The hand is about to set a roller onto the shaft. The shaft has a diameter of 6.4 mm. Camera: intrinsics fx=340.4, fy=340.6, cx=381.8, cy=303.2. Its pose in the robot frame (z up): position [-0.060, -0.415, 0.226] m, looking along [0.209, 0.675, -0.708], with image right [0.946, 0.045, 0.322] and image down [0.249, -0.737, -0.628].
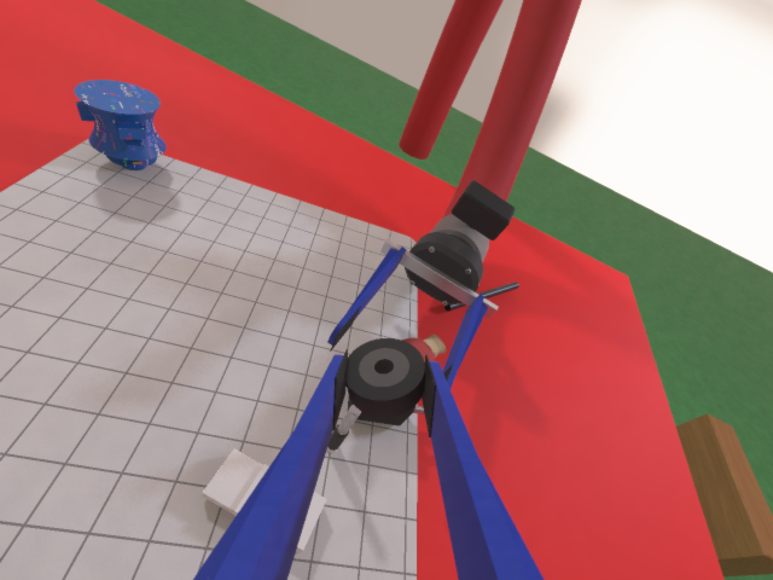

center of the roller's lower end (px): (386, 384)
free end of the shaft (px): (355, 409)
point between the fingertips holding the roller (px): (385, 373)
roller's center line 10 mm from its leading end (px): (384, 368)
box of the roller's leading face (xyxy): [348, 356, 425, 418]
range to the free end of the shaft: 19.0 cm
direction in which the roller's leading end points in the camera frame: [0.09, 0.78, 0.61]
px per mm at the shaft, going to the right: 1.8
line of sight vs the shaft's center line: 28 degrees
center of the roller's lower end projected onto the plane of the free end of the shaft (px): (353, 430)
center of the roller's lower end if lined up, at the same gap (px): (387, 361)
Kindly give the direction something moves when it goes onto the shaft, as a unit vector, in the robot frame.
[0.00, 0.00, -1.00]
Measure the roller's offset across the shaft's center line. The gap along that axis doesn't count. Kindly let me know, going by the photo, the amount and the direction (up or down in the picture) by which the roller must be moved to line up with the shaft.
Up, 11 mm
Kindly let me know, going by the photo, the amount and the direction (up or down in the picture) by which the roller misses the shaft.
Down, 11 mm
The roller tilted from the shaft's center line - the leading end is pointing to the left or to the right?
right
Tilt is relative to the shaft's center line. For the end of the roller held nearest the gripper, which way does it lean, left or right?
left
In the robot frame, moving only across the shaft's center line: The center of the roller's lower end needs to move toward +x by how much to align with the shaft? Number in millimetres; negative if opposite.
0
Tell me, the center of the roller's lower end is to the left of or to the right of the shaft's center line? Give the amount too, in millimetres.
left, 1 mm
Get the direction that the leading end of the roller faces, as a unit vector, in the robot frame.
[0.41, -0.16, -0.90]
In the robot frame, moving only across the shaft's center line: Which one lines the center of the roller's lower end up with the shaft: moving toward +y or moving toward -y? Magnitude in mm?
+y, 11 mm
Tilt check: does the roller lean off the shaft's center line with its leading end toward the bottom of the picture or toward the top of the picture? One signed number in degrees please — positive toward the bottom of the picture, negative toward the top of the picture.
10
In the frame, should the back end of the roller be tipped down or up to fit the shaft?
down
